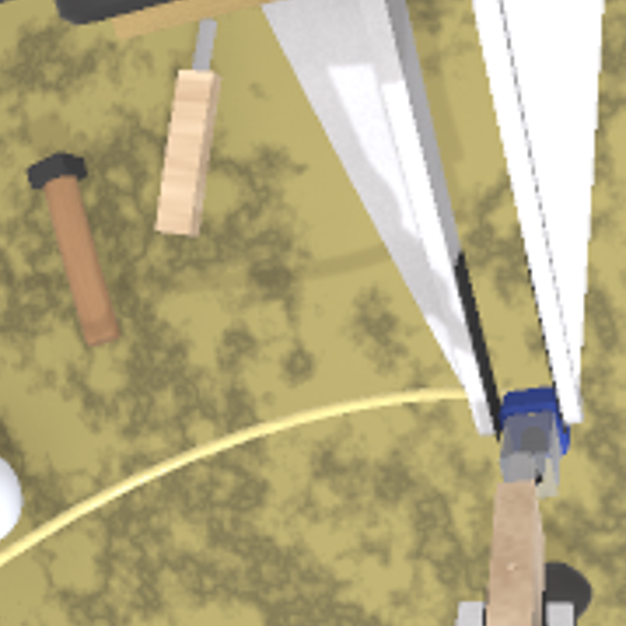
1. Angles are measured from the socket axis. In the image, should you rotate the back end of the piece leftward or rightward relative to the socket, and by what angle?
Leftward, 3°
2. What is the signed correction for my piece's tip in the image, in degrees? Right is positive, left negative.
3°
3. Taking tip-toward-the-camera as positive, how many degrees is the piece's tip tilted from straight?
-2 degrees
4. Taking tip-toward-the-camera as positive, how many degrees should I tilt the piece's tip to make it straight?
2 degrees
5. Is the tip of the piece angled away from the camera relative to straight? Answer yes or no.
yes
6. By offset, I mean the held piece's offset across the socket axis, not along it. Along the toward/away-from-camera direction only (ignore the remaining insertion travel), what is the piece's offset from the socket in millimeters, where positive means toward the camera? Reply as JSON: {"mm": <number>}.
{"mm": 11}
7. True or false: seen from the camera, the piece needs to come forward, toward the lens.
False
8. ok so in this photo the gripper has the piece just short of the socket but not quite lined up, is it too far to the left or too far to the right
too far to the left
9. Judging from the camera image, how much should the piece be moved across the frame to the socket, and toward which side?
1 mm toward the right
